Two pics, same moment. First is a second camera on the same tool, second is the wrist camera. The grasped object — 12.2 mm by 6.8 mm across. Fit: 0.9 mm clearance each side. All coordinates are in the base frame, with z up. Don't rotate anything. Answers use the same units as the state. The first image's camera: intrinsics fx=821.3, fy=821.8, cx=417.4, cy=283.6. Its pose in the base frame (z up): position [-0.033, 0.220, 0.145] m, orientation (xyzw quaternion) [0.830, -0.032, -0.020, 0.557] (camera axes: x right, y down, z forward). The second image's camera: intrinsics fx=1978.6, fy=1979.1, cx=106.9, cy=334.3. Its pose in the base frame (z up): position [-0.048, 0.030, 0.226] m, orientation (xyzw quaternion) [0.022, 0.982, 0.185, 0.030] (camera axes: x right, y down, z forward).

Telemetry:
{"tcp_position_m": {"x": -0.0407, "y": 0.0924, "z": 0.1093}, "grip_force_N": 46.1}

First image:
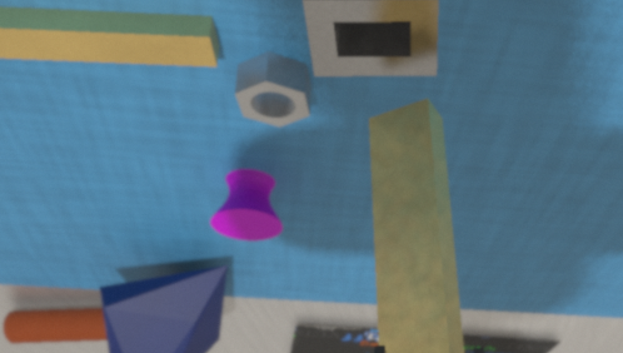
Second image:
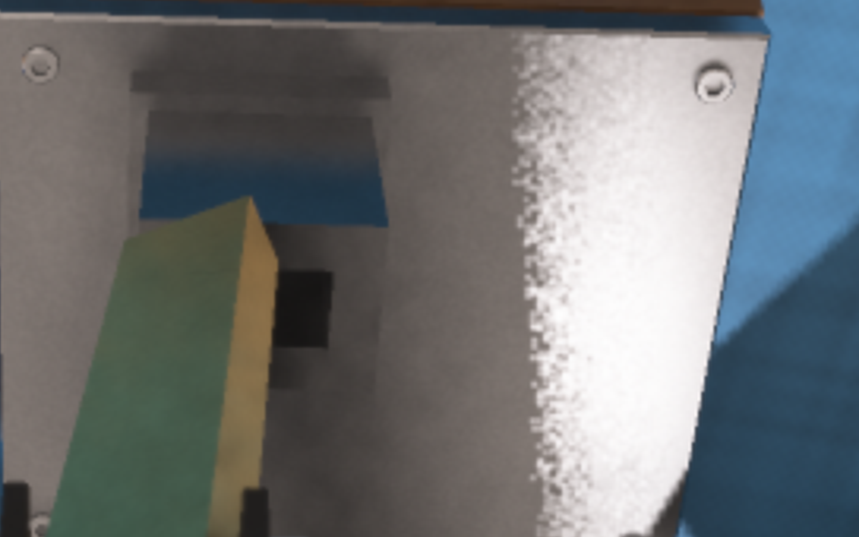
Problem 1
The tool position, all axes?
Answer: {"x": -0.0407, "y": 0.0924, "z": 0.1093}
